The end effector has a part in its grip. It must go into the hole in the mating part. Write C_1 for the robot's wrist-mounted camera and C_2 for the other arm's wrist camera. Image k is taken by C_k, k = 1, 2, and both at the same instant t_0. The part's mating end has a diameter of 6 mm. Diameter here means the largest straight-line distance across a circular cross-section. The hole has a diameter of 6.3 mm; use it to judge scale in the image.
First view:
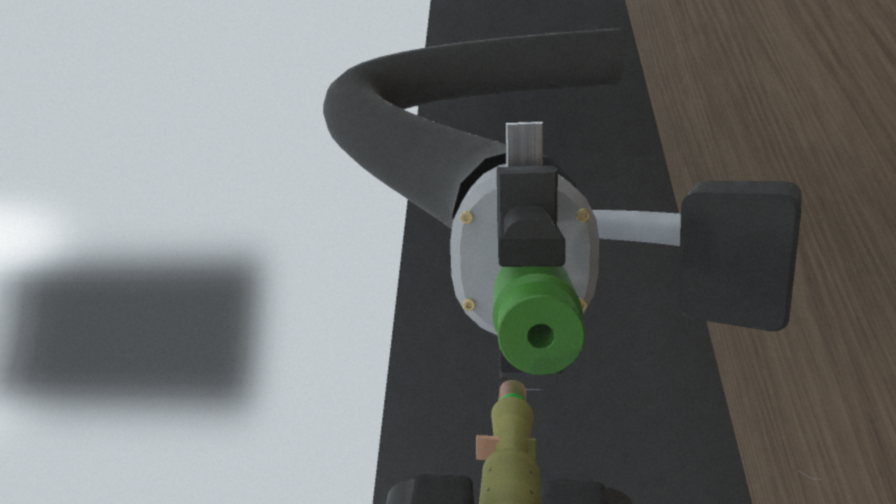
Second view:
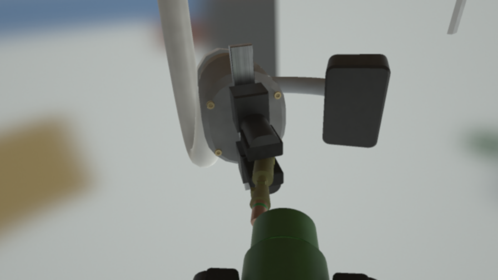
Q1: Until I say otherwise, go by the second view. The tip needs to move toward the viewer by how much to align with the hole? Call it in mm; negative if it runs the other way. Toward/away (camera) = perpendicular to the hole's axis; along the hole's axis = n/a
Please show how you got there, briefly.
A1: The second view: tip at (258,223), hole at (284,229)
The first view: tip at (512,390), hole at (541,336)
Let g be the gap along the axis, d the offset away from the second view's camera, and s the offset to the right in the second view
s ≈ -8.8 mm
In the second view it looks 2.0 mm out along the axis: 0.76 g - 0.65 d - 0.04 s = 2.0
In the first view it looks -8.3 mm across the axis (right is positive): -0.99 d + 0.11 s = -8.3
Solving: g = 8.5 mm, d = 7.4 mm
Answer: +7.4
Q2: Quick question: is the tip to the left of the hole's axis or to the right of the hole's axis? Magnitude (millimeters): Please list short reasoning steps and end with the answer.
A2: Tip at (258,223), hole at (284,229)
Gap along the axis ≈ 8.4 mm
Pushed straight in, it lands at (256,243)
Its miss has a component of 26.8 px to the left
Scale that way ≈ 3.03 px/mm
Offset = 26.8 / 3.03 = 8.8 mm
Answer: Left, 8.8 mm
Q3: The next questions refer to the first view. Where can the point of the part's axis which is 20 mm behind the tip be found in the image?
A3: (511,448)
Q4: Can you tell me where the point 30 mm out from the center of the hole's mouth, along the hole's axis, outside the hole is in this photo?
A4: (554,408)
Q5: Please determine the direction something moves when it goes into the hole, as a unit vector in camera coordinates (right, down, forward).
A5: [0.10, -0.23, 0.97]
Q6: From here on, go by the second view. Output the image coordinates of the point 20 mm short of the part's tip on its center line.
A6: (261,188)
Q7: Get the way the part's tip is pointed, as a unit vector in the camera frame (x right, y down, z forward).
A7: [-0.09, 0.47, -0.88]
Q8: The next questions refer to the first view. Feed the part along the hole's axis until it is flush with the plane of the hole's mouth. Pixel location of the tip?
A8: (512,372)
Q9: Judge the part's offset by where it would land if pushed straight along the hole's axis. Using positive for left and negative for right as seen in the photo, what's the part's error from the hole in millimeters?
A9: +7.6 mm
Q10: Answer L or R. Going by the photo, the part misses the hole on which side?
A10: L
